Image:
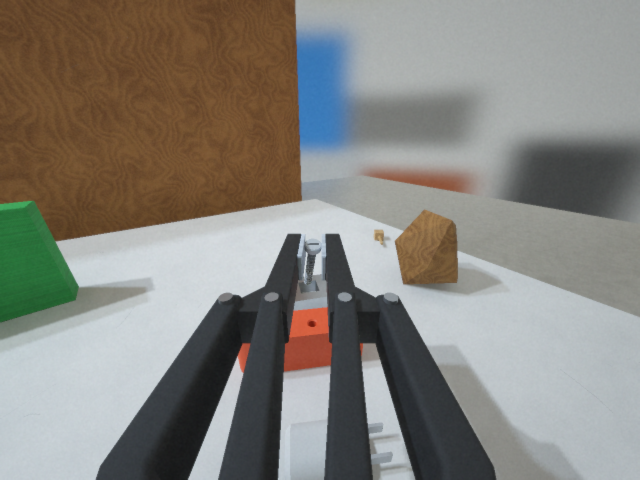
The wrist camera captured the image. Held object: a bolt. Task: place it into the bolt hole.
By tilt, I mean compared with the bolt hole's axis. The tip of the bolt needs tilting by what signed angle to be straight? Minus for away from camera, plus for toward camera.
+21°
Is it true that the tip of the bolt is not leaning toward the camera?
Yes
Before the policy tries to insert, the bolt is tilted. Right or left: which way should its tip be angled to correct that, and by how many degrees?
Right, 6 degrees
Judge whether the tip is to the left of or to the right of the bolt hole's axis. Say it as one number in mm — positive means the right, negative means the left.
-3
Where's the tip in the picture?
(307, 281)
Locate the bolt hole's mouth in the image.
(312, 322)
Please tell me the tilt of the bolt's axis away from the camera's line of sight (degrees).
35
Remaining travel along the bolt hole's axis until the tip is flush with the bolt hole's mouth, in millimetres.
35 mm
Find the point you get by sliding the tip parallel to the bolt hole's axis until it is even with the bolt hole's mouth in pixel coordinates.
(308, 322)
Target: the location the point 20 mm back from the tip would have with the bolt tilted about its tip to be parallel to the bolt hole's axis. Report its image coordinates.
(307, 254)
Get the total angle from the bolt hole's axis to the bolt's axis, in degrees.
22
